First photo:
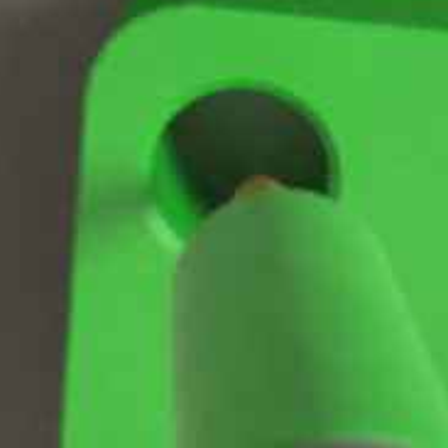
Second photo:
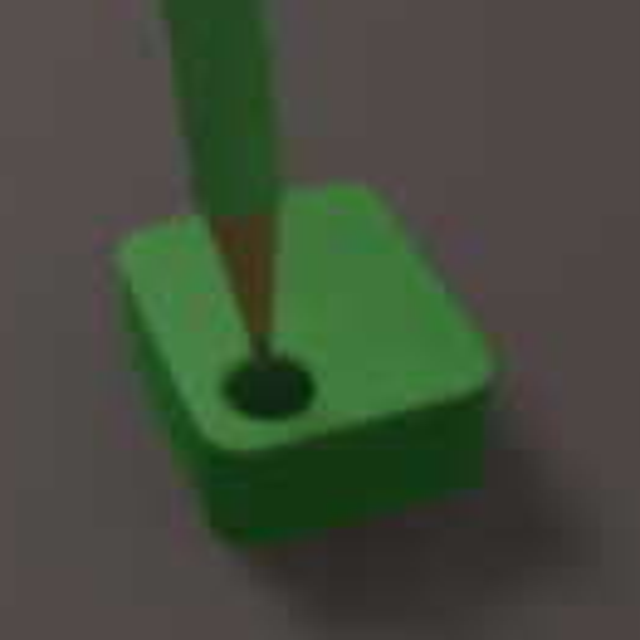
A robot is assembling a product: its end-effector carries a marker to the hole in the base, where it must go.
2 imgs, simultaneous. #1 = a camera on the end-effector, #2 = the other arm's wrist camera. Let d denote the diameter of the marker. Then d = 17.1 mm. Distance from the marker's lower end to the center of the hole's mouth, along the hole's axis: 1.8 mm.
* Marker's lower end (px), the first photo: [255, 181]
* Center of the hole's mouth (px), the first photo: [239, 179]
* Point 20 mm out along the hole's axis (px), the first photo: [227, 239]
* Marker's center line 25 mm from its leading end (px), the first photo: [269, 246]
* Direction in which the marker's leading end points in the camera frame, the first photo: [-0.14, -0.20, 0.97]
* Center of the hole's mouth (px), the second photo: [270, 385]
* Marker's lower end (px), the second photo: [265, 373]
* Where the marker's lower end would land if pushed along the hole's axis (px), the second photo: [265, 380]
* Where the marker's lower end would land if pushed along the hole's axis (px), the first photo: [256, 176]
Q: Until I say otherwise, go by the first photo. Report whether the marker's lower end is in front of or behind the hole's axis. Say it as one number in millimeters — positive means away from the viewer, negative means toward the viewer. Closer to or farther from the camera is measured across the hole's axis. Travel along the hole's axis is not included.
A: -0.6
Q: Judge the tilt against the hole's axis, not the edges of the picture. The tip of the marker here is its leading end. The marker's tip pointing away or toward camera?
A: away
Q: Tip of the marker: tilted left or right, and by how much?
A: Left by 4.8°
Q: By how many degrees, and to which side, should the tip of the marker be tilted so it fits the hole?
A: 4.8° to the right
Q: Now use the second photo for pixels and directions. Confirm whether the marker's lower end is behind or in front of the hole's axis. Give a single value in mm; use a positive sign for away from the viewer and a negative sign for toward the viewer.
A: +1.4
